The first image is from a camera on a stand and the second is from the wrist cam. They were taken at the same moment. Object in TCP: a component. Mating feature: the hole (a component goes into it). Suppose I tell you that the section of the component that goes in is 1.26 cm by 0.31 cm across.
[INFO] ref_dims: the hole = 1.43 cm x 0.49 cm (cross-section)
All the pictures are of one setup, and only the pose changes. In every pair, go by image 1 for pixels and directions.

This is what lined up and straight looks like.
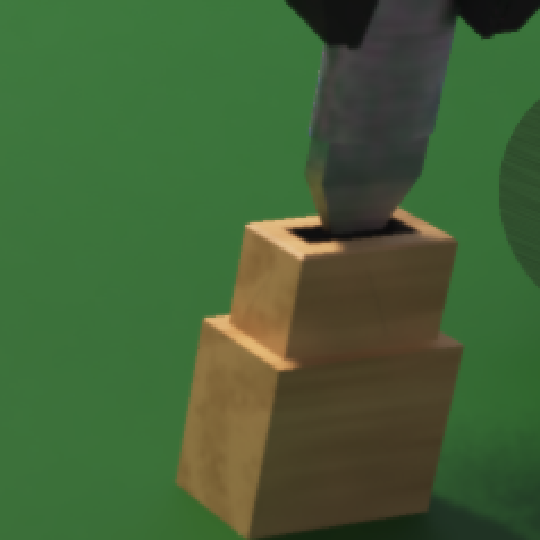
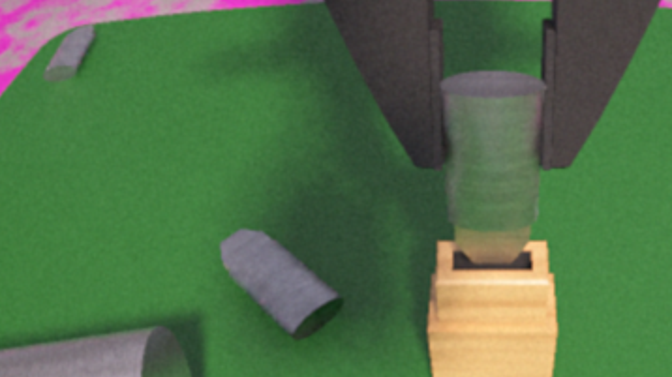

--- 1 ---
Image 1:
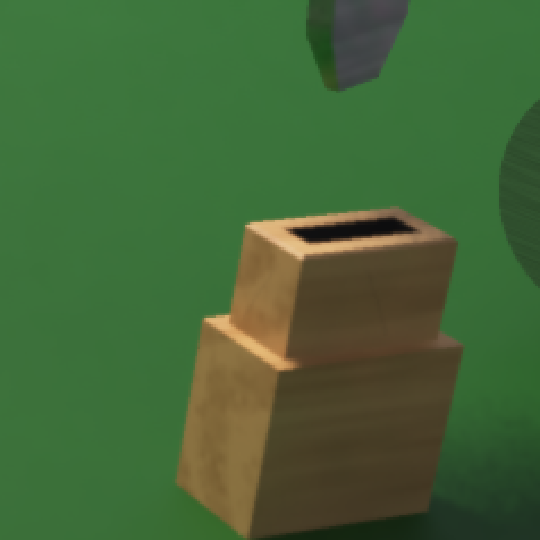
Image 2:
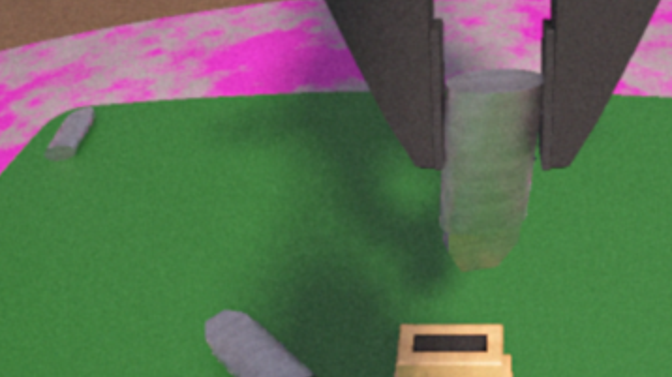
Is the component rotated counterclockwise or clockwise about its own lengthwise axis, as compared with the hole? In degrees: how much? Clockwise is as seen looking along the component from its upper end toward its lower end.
18.4 deg counterclockwise
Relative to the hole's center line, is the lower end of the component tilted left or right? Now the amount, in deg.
5.2 deg right
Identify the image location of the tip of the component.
[352, 83]
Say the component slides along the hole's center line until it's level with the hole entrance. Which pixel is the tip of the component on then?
[321, 243]

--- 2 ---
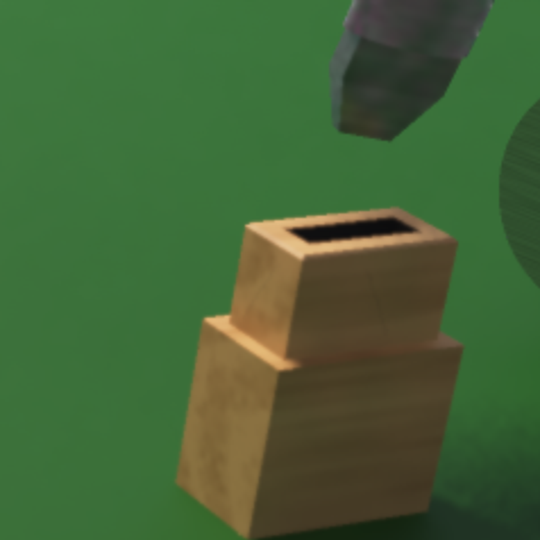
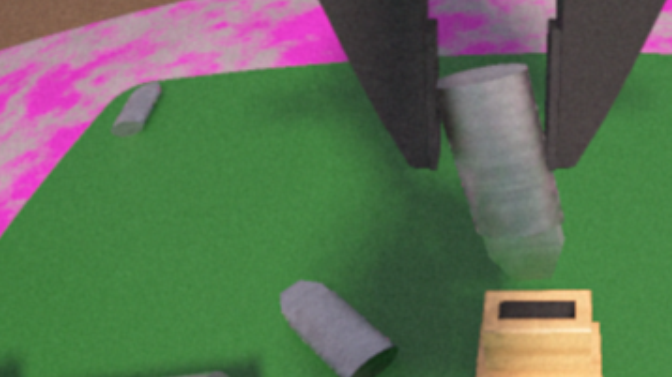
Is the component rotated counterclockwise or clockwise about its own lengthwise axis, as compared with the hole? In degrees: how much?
7.0 deg clockwise
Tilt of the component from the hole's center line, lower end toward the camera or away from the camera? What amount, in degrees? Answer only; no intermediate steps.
0.0 deg
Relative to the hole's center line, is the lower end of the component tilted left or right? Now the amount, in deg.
13.9 deg left
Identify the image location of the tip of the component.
[361, 133]
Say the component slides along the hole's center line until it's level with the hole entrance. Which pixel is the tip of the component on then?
[343, 224]

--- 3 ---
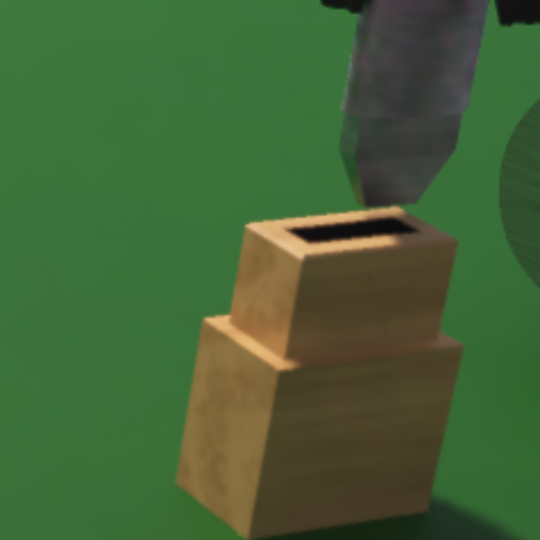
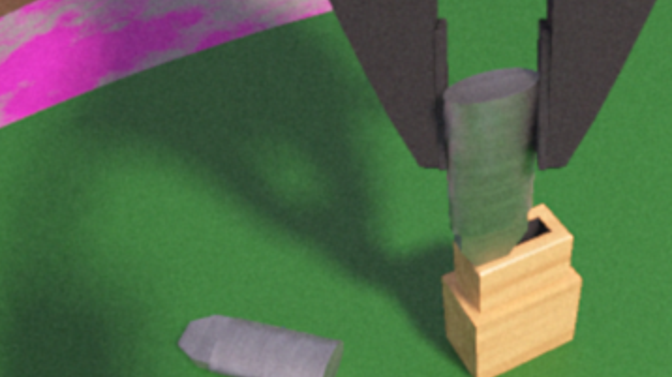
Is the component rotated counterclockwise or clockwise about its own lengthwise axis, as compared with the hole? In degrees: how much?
2.7 deg clockwise
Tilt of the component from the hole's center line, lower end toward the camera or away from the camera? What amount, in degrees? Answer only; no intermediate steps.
0.4 deg toward
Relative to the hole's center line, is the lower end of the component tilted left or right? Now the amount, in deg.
0.4 deg right
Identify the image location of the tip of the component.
[386, 203]
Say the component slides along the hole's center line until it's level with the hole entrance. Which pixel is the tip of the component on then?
[384, 213]

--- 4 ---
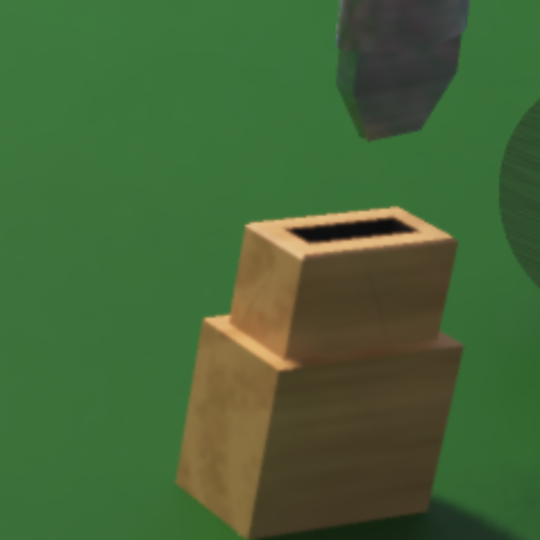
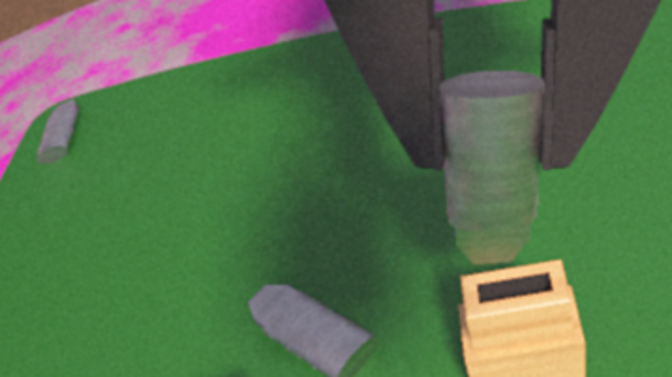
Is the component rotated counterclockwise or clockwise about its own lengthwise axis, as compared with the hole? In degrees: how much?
1.0 deg clockwise
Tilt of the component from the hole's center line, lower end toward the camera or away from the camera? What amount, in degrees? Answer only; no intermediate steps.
5.5 deg away
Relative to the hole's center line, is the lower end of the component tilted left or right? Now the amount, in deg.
4.2 deg right
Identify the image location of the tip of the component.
[390, 133]
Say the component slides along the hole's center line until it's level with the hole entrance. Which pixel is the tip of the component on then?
[372, 224]
